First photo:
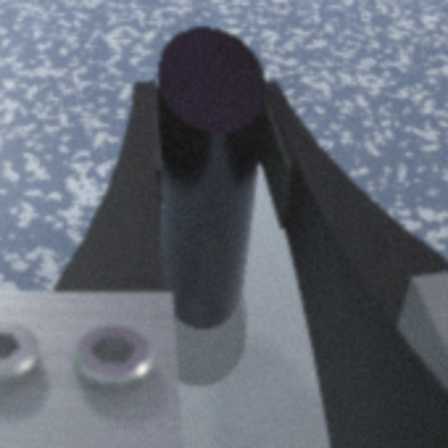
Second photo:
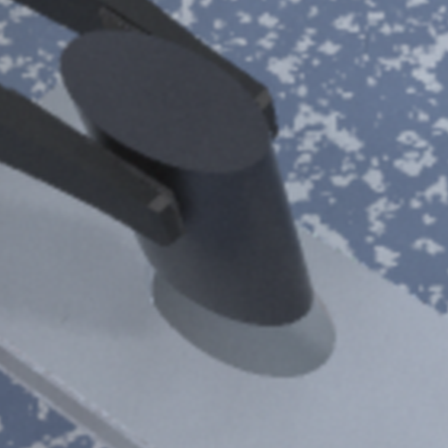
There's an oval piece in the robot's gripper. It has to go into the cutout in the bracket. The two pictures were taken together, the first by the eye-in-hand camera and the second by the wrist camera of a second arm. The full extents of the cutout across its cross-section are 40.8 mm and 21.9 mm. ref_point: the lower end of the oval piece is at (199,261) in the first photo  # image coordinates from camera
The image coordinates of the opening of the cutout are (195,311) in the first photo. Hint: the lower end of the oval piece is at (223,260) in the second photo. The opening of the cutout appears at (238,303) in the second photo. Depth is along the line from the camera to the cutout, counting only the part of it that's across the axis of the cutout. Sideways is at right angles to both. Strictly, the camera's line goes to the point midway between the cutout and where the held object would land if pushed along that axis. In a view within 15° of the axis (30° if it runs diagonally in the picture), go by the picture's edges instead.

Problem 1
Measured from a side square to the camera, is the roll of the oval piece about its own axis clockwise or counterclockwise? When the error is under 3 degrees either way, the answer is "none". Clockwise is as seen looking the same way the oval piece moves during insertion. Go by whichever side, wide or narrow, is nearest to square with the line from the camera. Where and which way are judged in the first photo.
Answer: Counterclockwise
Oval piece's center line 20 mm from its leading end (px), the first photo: (204,182)
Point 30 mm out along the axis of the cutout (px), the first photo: (203,203)
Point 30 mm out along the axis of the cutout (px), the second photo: (203,209)
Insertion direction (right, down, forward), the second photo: [-0.01, 0.53, 0.85]
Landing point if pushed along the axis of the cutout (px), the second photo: (240,304)
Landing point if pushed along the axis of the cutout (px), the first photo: (195,310)
